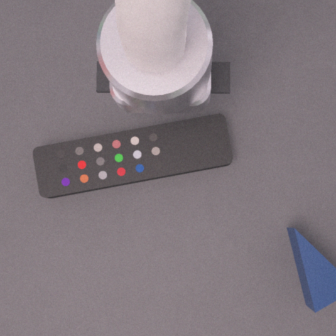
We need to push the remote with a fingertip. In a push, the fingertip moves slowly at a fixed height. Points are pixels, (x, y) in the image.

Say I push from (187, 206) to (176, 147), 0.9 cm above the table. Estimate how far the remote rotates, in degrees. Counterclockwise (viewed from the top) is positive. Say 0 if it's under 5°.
18

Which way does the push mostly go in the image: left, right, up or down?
up
